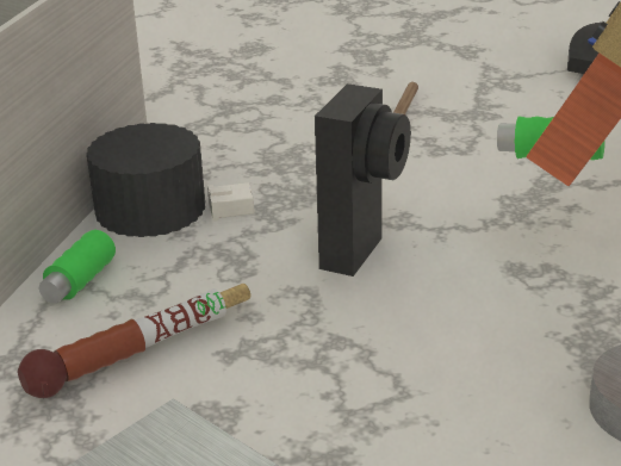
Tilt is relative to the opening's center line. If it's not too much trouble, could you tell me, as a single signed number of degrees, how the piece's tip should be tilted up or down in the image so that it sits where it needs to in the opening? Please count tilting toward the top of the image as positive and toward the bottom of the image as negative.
+8°

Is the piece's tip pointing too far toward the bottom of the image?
Yes

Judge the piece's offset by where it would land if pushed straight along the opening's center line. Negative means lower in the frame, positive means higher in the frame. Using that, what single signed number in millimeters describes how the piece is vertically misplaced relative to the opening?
+7.7 mm

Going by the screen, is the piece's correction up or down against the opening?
The correction is down on the screen.

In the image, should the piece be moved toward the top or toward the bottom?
Bottom
